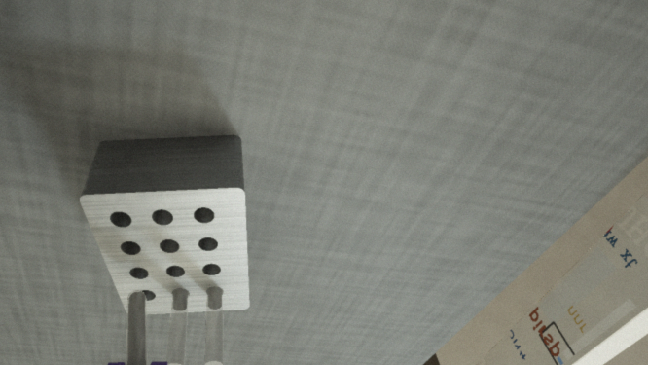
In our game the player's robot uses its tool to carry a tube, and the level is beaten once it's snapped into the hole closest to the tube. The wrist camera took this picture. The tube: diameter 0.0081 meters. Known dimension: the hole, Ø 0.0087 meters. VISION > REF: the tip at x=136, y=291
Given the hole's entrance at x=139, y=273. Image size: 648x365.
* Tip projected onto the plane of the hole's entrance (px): x=139, y=274
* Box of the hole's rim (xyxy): [129, 267, 148, 279]
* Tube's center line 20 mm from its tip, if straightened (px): x=130, y=329
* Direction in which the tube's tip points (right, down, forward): [-0.18, -0.74, 0.65]
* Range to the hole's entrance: 20.3 cm
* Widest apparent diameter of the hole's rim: 19 px
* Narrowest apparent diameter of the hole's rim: 12 px
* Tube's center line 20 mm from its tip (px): x=136, y=329
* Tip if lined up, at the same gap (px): x=136, y=290
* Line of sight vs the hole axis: 50°
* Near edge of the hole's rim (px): x=140, y=267
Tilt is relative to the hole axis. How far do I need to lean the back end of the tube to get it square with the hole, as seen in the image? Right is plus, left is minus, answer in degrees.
-7°
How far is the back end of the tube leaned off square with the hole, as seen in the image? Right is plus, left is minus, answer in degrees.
7°
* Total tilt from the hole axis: 7°
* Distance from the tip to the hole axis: 0.7 mm
